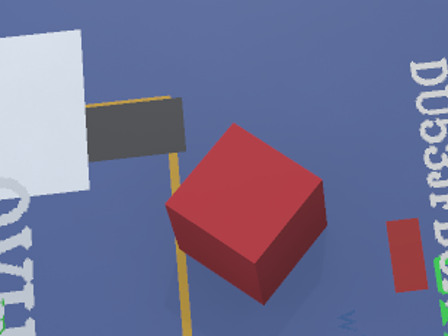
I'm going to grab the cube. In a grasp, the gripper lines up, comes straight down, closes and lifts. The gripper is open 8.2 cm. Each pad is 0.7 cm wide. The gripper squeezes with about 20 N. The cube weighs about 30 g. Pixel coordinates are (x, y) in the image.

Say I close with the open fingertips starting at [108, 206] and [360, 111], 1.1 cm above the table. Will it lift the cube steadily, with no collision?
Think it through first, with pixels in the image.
Way in: clear.
The fingers overlap it by 2.2 cm from their tips.
They only catch its edge, so the first finger pushes it aside.
Answer: No
